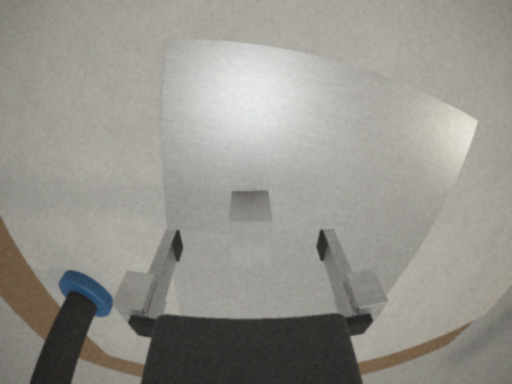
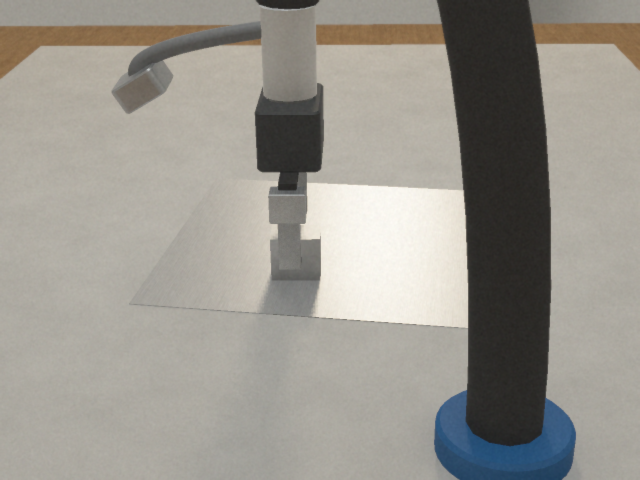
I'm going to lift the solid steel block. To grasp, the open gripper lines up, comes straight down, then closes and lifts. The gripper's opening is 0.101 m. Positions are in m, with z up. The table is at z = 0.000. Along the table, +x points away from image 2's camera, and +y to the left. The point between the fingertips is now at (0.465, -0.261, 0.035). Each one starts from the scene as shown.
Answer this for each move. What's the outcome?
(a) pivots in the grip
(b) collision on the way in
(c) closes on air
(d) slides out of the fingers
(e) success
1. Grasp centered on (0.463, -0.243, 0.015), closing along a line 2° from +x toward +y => e
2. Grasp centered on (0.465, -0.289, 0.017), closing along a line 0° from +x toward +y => e
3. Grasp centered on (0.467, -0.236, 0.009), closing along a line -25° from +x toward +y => d
